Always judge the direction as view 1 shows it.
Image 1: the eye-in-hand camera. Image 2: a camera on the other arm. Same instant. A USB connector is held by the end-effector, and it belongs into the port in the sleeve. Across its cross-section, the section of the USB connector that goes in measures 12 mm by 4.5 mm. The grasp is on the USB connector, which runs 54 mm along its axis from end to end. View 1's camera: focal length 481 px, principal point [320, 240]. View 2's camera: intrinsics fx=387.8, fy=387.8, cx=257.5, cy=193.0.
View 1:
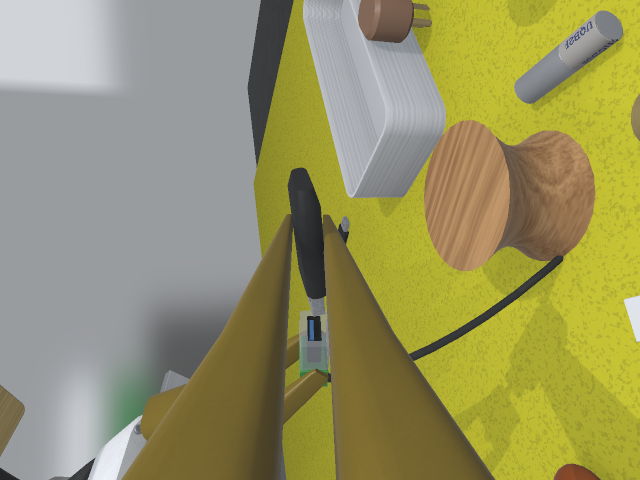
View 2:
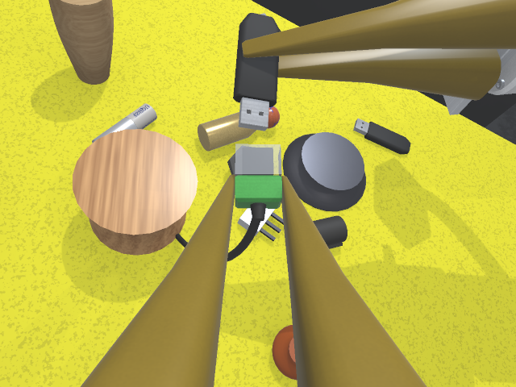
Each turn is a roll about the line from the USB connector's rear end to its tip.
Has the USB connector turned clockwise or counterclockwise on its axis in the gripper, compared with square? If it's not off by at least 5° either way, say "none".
Counterclockwise

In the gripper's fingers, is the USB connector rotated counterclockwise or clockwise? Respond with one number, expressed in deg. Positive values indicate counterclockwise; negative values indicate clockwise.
13
